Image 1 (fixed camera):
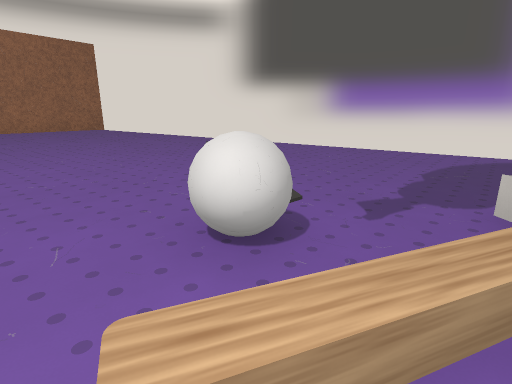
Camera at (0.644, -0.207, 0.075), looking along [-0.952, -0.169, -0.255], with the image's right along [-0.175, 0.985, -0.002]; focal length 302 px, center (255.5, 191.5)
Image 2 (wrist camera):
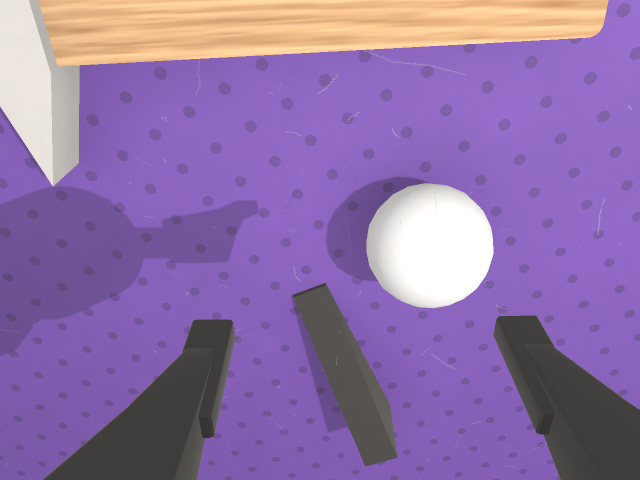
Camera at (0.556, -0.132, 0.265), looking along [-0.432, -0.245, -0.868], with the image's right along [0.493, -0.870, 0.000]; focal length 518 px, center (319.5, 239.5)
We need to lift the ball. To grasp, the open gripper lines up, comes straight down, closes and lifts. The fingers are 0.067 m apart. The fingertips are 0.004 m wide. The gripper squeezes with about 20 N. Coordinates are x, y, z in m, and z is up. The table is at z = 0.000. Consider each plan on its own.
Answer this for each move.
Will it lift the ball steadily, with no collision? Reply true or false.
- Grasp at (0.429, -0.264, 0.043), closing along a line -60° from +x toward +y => false
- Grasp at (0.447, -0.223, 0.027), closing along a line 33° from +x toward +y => false
